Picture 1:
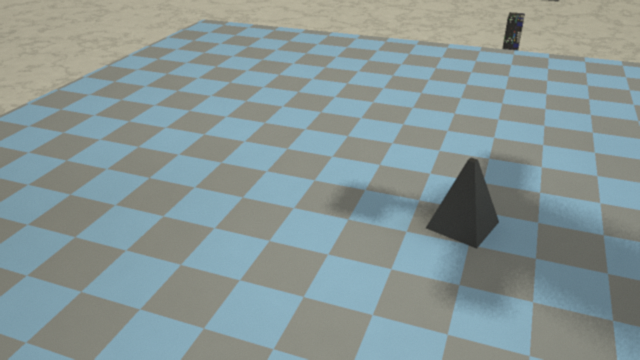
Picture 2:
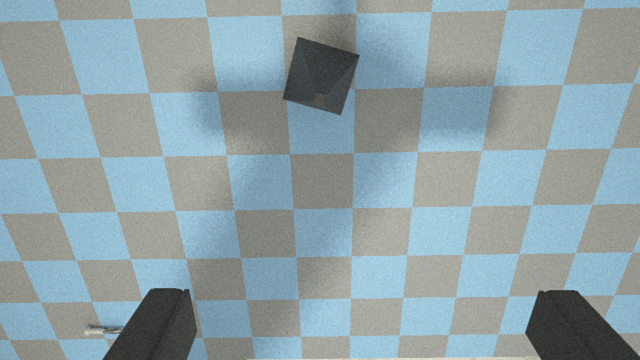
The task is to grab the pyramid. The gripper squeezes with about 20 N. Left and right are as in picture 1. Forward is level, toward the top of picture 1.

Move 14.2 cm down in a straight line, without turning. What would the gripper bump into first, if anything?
Nothing
